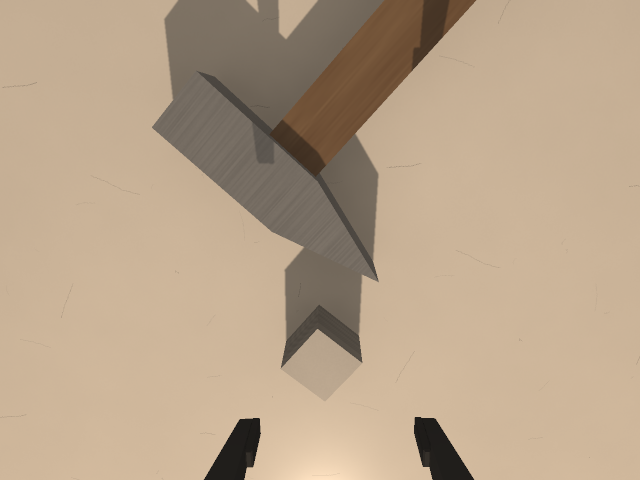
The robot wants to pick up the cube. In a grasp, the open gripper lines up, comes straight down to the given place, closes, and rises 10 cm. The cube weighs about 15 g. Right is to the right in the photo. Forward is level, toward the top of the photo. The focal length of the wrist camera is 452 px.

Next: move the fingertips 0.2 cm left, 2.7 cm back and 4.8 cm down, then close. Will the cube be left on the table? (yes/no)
yes

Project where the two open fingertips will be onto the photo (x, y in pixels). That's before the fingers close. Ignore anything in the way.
(274, 405) and (386, 404)

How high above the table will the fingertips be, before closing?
3.2 cm
